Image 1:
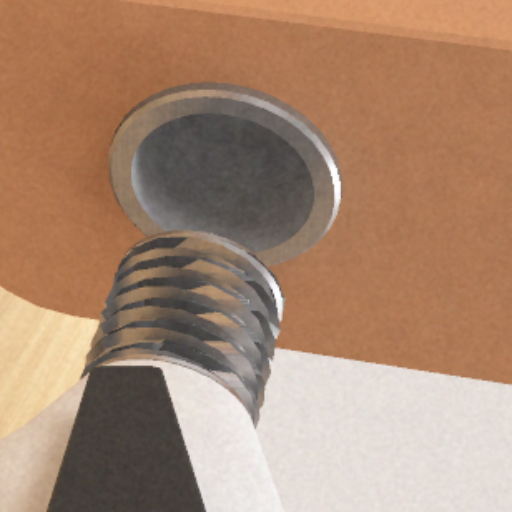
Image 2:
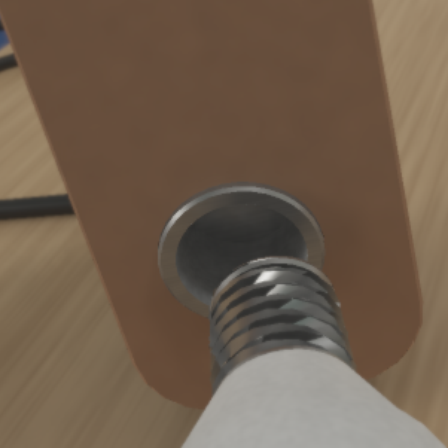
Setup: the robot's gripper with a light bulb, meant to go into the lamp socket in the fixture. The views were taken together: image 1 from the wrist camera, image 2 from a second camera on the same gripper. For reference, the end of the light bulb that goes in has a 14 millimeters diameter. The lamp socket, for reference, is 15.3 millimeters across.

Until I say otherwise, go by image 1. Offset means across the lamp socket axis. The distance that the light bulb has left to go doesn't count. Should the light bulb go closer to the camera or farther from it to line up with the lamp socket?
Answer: Closer

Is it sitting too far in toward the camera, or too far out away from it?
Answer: Too far out away from it

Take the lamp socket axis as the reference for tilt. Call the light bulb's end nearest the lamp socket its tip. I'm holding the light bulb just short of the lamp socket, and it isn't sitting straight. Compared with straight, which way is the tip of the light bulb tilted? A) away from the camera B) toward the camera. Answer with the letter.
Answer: B
